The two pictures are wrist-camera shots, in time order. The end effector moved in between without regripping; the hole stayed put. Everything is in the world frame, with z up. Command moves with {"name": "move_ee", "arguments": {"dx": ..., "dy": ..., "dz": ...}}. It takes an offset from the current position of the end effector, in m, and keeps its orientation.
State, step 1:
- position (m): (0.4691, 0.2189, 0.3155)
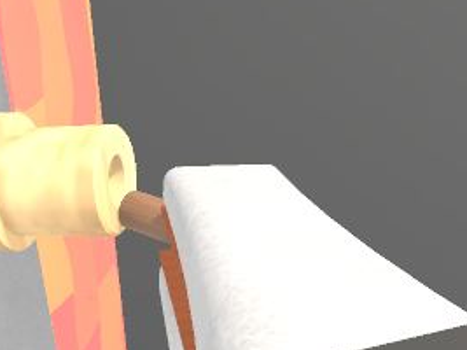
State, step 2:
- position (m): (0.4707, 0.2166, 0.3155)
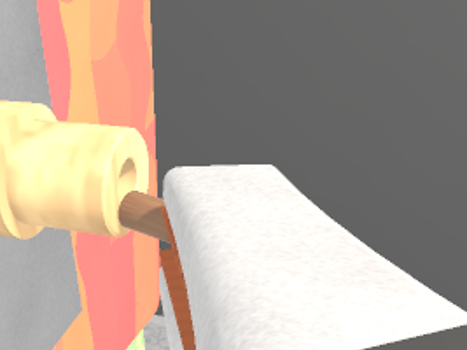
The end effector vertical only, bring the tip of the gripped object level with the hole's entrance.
{"name": "move_ee", "arguments": {"dx": 0.0000, "dy": 0.0000, "dz": -0.0009}}
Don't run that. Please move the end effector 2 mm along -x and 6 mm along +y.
{"name": "move_ee", "arguments": {"dx": -0.0020, "dy": 0.0060, "dz": 0.0000}}
